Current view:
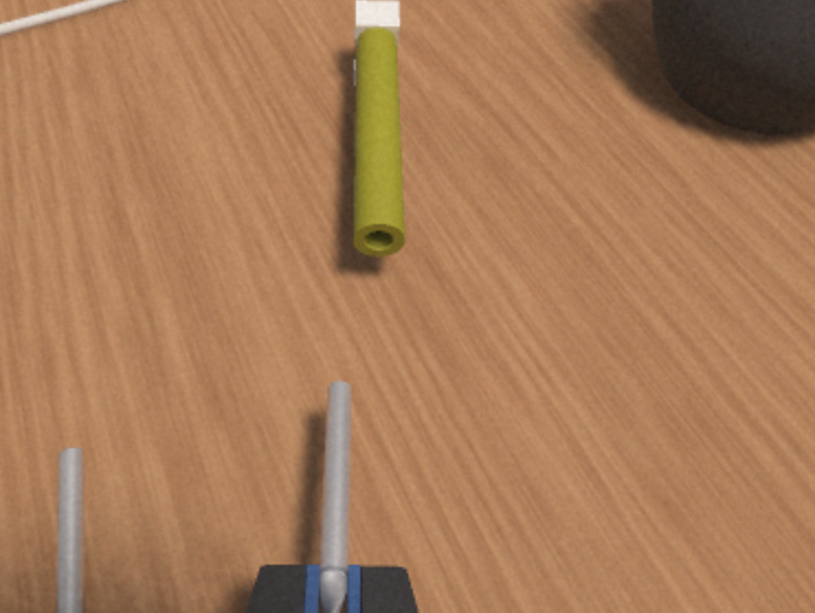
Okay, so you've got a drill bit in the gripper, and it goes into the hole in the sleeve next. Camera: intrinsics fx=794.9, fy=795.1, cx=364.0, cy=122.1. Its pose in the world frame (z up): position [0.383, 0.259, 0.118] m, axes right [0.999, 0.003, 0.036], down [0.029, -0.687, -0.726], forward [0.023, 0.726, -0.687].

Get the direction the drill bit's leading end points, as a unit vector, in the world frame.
[0.00, 1.00, -0.10]
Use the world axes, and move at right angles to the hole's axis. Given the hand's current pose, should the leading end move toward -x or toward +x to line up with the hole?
+x
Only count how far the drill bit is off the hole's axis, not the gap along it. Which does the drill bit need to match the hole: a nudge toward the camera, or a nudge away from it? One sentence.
It needs a nudge away from the camera.
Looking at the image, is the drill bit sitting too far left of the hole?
Yes
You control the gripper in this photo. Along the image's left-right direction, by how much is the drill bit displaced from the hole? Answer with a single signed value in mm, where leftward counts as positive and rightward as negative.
+5.9 mm
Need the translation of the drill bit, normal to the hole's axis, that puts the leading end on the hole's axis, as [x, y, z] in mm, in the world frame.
[5.9, 0.0, -0.9]
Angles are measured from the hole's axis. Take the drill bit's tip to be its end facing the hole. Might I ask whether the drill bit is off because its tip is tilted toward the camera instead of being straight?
No
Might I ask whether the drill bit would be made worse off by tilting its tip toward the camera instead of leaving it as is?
No
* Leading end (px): (339, 386)
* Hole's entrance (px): (379, 240)
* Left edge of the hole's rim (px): (365, 240)
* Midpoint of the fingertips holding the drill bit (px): (333, 576)
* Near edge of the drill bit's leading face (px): (339, 379)
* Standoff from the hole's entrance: 26.9 mm
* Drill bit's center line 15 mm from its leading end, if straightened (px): (336, 495)
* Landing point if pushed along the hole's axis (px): (343, 236)
